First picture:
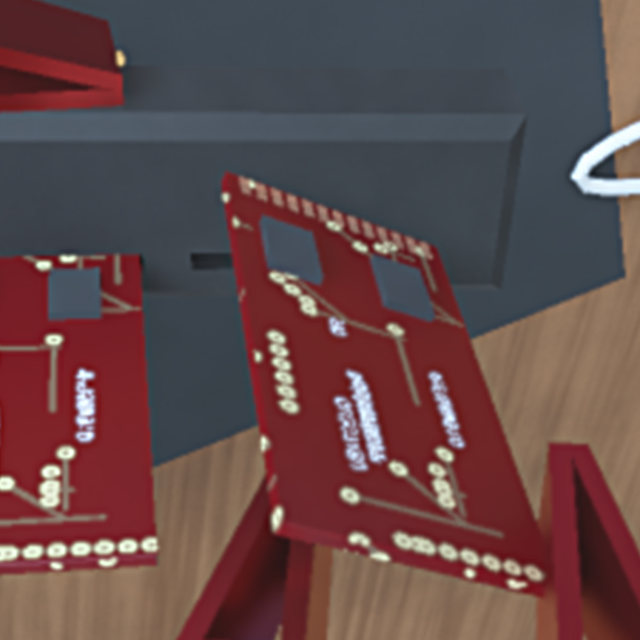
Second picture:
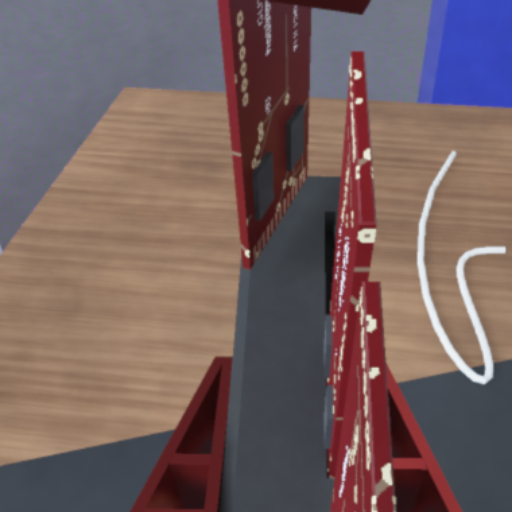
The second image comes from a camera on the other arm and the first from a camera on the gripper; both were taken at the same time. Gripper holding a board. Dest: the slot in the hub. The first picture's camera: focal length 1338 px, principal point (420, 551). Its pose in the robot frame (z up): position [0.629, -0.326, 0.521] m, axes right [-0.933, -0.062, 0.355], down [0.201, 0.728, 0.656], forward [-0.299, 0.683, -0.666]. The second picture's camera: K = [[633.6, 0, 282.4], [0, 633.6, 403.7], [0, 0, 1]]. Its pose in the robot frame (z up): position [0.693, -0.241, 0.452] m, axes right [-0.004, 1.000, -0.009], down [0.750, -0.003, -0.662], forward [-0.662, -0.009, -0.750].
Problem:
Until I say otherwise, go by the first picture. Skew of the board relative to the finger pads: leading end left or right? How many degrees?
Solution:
left, 12°

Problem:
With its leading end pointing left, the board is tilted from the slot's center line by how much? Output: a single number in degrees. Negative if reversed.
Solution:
0

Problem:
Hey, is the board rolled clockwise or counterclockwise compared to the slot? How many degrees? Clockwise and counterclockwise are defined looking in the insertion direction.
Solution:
clockwise, 22°

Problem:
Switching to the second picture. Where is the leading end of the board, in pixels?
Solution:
(276, 220)

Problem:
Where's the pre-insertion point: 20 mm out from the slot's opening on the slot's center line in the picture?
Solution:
(336, 181)

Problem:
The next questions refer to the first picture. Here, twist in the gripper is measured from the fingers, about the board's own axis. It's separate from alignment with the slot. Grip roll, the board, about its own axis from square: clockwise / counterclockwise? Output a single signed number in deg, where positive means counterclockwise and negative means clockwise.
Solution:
-26

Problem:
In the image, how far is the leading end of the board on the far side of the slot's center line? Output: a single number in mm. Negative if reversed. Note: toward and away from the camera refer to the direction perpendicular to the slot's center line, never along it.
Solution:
-10.3

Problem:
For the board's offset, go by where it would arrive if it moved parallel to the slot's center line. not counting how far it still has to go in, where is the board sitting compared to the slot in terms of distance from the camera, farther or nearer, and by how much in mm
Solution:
nearer, 10.3 mm

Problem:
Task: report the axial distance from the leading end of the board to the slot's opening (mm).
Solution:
8.5 mm

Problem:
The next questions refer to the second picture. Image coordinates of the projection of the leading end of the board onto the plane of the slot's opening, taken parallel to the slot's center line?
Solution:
(277, 251)

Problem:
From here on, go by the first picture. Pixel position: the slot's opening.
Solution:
(303, 259)

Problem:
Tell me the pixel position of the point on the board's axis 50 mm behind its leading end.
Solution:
(402, 477)

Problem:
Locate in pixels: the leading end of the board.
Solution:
(332, 215)

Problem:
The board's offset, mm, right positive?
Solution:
4.9 mm

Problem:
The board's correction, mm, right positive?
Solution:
-4.9 mm

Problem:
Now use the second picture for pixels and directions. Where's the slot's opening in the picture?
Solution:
(330, 260)

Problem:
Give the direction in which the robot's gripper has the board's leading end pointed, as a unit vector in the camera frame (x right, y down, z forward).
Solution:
[0.01, 0.52, 0.86]

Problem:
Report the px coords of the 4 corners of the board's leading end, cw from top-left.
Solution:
(300, 175), (307, 177), (250, 270), (242, 268)

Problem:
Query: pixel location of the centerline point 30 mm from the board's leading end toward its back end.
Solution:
(272, 76)

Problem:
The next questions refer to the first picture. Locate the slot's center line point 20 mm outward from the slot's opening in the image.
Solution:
(322, 346)

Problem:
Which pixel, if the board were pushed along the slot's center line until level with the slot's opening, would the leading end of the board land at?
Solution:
(323, 181)
